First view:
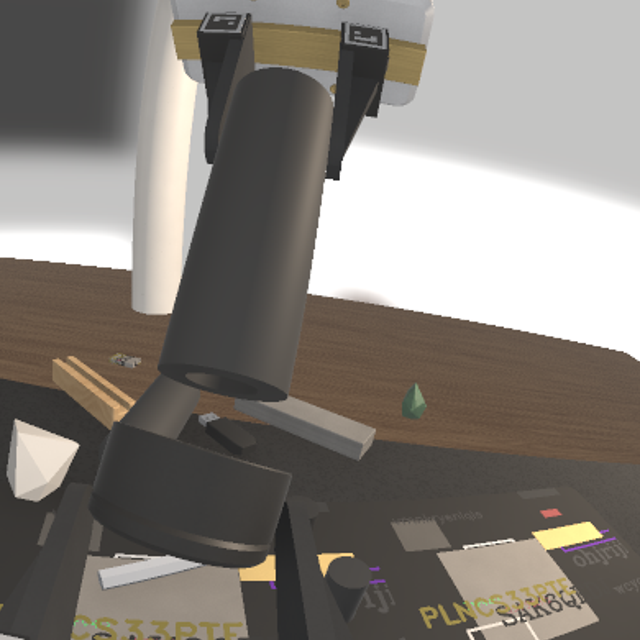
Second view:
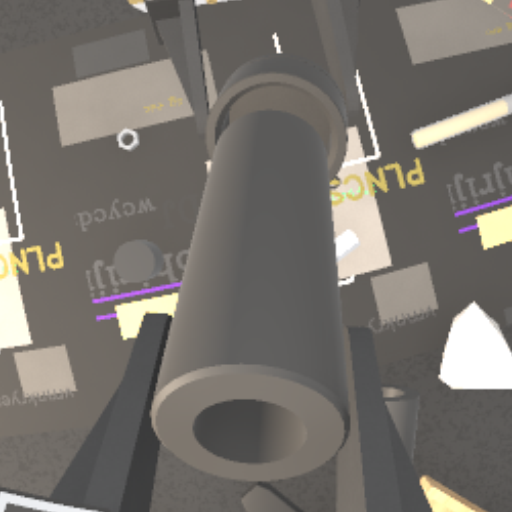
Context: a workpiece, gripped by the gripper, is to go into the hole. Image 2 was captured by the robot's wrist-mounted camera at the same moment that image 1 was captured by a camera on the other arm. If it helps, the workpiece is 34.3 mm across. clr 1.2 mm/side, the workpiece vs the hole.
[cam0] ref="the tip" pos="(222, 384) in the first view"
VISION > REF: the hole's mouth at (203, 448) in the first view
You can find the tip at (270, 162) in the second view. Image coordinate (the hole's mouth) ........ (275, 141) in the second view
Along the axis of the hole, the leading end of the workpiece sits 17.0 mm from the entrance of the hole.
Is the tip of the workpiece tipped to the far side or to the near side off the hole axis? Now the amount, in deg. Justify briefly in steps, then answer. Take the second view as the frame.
Tip at (270, 162)
50 mm back along its center line: (262, 264)
If it were straight, that would be at (247, 256)
The difference has a component of 5.5 px to the far side
At about 3.5 px/mm, that's 5.5 / 3.5 = 1.6 mm
Its tail end leans asin(1.6 / 50) = 2° that way, so its tip points to the near side
Answer: near side, 2°

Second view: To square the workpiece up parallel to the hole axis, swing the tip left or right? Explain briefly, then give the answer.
Tip at (270, 162)
50 mm back along its center line: (262, 264)
If it were straight, that would be at (247, 256)
The difference has a component of 16.5 px right
At about 4.36 px/mm, that's 16.5 / 4.36 = 3.8 mm
Its tail end leans asin(3.8 / 50) = 4° that way, so its tip points left
Answer: right

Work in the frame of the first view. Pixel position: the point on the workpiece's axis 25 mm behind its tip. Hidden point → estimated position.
(242, 295)

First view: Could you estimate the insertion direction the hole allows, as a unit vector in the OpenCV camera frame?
[-0.29, 0.94, -0.19]

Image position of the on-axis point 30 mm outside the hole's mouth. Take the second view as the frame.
(265, 183)

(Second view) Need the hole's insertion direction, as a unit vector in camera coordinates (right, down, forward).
[0.11, -0.37, 0.92]

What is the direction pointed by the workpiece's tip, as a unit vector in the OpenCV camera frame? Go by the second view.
[0.04, -0.42, 0.91]

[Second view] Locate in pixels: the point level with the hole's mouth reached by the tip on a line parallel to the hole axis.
(275, 139)

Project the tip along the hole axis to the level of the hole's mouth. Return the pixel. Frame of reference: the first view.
(202, 448)

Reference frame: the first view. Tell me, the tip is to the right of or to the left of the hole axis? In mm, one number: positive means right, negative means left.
-0.1

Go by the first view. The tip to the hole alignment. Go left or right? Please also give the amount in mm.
right, 0.1 mm
